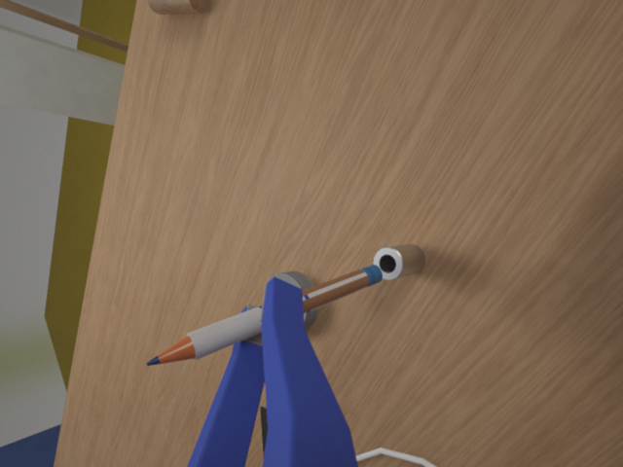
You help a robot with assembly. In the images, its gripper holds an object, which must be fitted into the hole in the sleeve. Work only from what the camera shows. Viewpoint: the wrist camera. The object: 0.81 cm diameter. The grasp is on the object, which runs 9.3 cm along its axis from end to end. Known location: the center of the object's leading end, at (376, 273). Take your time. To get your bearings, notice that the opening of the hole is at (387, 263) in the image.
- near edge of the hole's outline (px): (395, 261)
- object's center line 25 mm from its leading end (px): (333, 290)
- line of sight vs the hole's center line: 29°
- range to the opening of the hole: 16.0 cm
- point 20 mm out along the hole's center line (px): (364, 268)
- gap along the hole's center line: 14 mm
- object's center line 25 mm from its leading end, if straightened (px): (343, 280)
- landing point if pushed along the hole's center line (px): (391, 269)
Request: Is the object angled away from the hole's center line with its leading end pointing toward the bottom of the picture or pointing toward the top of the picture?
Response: up
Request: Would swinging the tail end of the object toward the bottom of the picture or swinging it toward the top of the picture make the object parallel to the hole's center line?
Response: up
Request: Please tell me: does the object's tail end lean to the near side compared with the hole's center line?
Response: no
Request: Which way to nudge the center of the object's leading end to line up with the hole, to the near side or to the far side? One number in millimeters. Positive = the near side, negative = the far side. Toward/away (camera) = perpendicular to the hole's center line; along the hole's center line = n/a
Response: -2
